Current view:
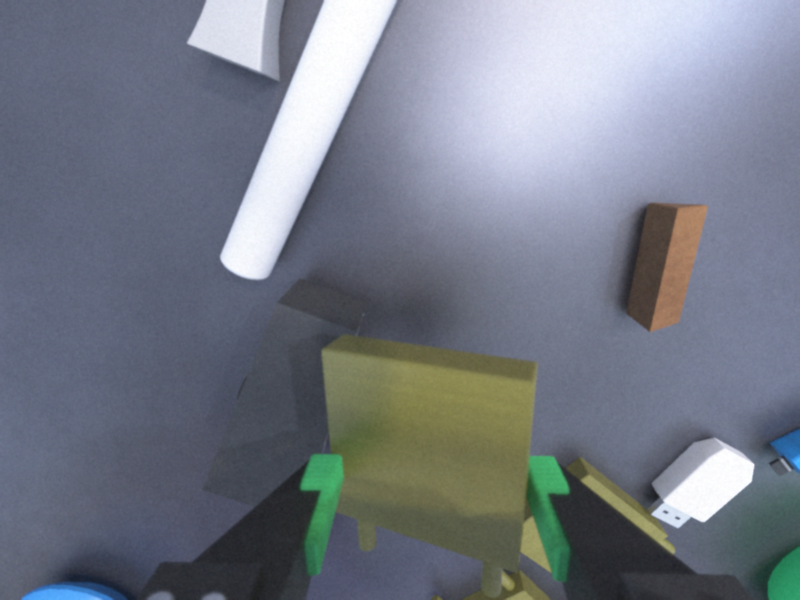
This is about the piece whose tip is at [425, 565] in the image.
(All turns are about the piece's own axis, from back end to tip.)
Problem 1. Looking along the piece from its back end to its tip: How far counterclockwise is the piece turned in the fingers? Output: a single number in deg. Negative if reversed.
-20

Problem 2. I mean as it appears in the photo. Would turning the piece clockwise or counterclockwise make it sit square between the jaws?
Counterclockwise

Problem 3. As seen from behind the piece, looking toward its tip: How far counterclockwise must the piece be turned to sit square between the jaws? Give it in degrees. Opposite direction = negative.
20

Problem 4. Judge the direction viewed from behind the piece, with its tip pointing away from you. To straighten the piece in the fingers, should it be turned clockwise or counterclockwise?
Counterclockwise
